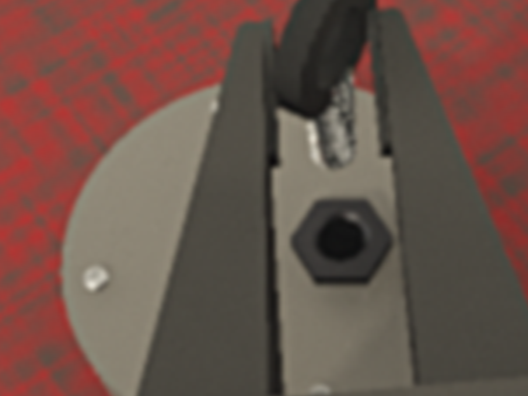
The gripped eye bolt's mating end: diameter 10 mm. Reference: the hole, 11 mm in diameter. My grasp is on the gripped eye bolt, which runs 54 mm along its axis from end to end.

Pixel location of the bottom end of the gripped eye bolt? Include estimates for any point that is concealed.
(334, 151)

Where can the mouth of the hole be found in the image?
(341, 236)

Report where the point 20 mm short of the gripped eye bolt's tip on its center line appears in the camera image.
(330, 99)

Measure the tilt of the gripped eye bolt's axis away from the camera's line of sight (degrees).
32

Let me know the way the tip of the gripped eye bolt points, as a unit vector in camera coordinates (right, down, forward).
[0.05, 0.43, 0.90]

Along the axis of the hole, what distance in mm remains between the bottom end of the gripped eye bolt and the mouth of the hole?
11.1 mm

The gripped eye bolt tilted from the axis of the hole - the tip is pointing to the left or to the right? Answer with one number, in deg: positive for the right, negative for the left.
-1

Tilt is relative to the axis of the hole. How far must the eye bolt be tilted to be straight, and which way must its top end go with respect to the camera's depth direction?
3 degrees, top end away from the camera

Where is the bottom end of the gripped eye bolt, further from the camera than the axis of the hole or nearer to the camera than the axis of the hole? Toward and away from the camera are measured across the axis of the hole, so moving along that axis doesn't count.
further

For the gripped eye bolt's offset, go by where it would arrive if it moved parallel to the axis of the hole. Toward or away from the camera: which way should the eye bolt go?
Toward the camera
